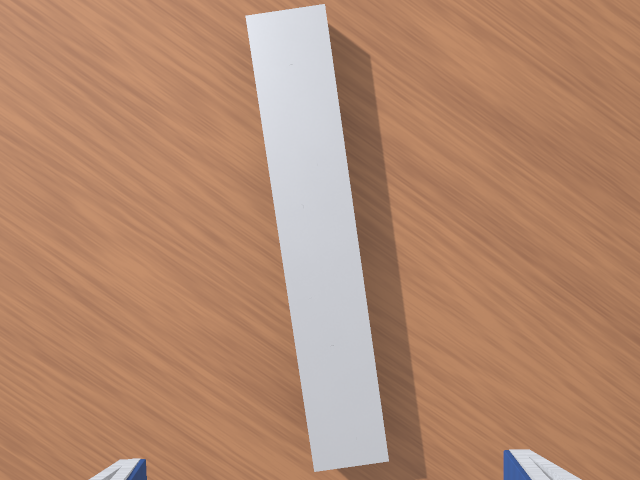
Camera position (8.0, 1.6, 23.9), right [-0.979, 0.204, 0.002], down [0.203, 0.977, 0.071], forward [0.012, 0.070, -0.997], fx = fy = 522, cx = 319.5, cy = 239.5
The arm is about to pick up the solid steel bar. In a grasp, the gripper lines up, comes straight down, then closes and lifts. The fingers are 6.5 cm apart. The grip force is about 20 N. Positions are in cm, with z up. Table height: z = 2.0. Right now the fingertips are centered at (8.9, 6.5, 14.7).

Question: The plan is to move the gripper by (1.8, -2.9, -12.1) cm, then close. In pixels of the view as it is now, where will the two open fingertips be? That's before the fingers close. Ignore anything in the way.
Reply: (184, 265) and (342, 261)

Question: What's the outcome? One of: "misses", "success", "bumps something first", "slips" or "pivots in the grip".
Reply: bumps something first
